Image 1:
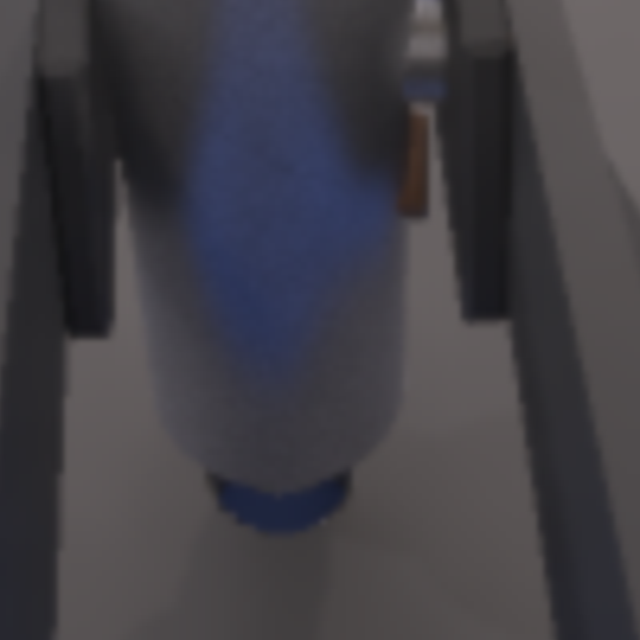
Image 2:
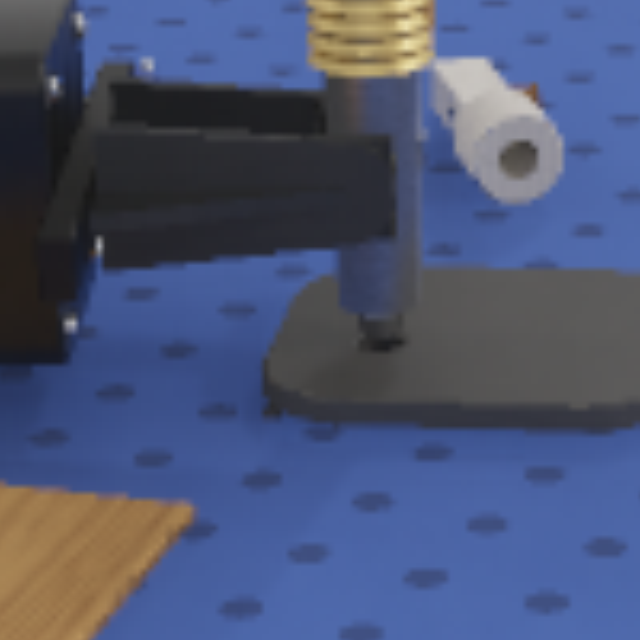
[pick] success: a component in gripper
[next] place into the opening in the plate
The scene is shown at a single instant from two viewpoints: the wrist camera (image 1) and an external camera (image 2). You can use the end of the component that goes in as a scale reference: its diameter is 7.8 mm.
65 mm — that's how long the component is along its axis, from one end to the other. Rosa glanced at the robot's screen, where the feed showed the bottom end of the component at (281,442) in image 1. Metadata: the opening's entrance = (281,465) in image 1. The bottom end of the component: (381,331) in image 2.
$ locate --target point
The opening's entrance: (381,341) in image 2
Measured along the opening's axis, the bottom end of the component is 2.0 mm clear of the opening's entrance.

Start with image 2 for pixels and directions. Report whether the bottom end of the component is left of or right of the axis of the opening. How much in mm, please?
0.0 mm
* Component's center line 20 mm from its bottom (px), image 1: (267,188)
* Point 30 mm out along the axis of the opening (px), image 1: (263,75)
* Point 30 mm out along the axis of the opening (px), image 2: (375,177)
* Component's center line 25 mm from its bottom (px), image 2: (376,193)
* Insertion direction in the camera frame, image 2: [0.02, 0.92, 0.40]
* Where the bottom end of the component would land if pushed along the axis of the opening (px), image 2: (382,341)
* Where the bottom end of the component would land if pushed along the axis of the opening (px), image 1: (282,465)
